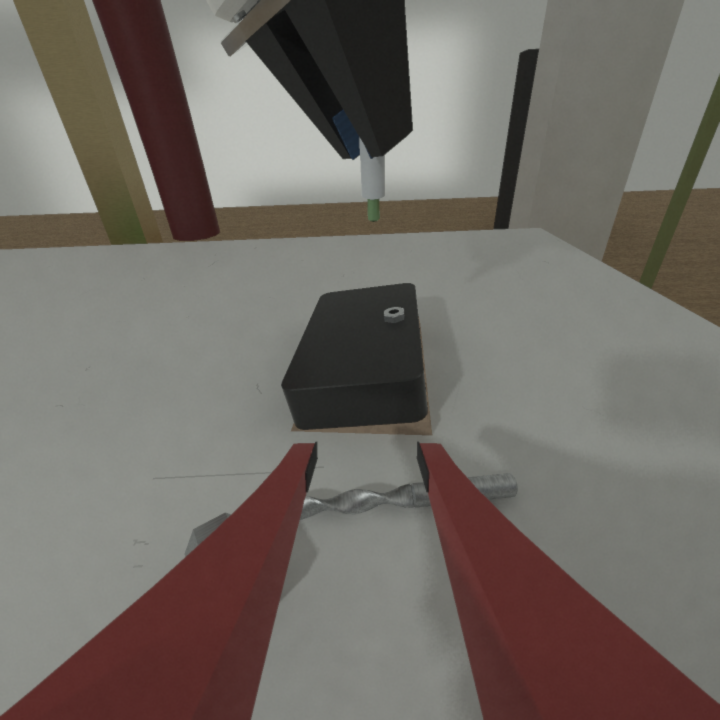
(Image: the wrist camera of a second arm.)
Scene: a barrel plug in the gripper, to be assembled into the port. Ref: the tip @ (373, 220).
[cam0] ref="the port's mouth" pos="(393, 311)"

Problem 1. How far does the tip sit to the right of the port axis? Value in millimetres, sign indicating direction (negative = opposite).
-3.6

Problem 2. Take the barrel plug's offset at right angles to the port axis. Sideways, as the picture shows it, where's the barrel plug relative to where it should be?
Too far left

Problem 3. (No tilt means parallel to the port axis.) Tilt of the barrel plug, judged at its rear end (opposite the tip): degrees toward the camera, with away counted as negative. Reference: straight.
10°

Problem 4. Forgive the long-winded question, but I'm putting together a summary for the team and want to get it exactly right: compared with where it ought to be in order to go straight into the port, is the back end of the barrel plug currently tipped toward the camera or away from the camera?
Toward

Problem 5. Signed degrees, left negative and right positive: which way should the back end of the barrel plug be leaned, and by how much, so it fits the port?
-7°

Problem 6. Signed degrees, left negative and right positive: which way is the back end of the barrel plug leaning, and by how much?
+7°

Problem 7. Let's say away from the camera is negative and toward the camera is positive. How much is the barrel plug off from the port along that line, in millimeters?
+6.9 mm

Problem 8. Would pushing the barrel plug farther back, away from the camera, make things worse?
No

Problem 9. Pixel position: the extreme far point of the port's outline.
(393, 309)

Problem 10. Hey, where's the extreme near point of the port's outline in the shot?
(394, 313)

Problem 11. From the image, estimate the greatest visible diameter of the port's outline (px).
11 px

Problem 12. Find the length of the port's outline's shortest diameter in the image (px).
5 px

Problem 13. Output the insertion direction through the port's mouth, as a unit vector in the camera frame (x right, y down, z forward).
[0.16, 0.84, 0.52]

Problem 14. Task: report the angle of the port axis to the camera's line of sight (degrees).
65°

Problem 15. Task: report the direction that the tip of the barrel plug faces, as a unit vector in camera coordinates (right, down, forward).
[0.03, 0.75, 0.66]

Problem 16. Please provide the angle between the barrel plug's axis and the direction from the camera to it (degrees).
69°

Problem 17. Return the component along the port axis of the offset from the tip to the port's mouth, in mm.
50.5 mm

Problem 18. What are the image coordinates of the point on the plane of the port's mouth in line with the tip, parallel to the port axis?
(387, 318)

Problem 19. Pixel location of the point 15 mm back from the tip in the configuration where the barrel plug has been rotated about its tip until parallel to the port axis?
(368, 184)
